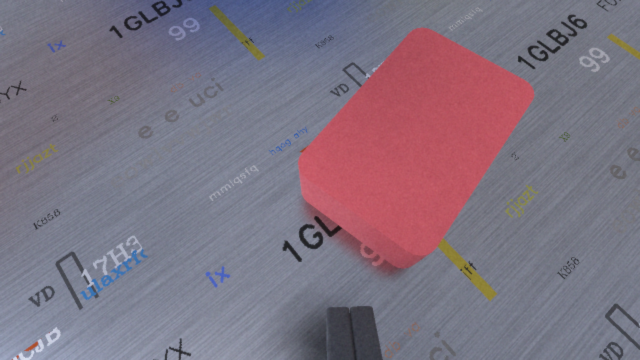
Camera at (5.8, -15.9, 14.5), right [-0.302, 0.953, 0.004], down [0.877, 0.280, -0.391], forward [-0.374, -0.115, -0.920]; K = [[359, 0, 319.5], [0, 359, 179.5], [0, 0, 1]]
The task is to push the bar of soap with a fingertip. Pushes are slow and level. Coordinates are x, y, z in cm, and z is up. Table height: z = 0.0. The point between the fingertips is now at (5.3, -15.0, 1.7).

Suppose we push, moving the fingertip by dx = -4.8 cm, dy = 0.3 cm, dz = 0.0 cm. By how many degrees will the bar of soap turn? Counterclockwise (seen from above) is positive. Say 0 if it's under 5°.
0
